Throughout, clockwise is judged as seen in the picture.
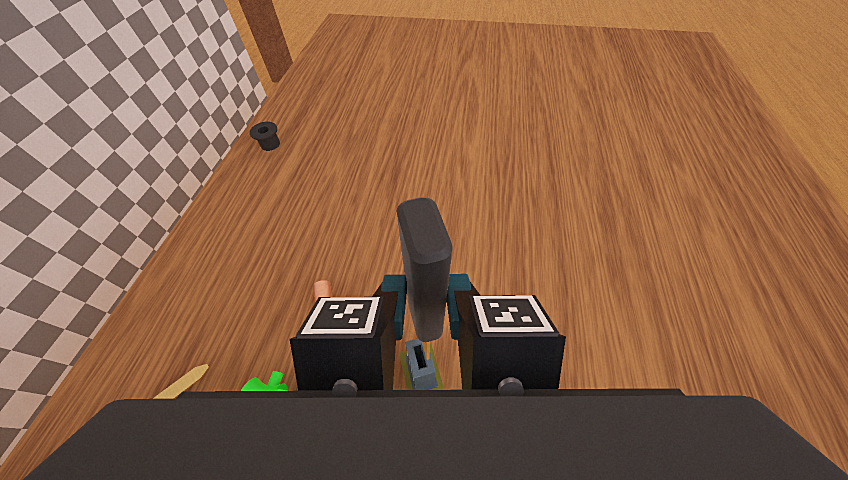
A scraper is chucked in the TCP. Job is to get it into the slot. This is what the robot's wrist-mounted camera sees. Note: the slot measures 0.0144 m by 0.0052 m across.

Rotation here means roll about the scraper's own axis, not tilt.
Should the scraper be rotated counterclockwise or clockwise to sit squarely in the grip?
Clockwise

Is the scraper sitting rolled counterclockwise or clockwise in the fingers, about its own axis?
Counterclockwise
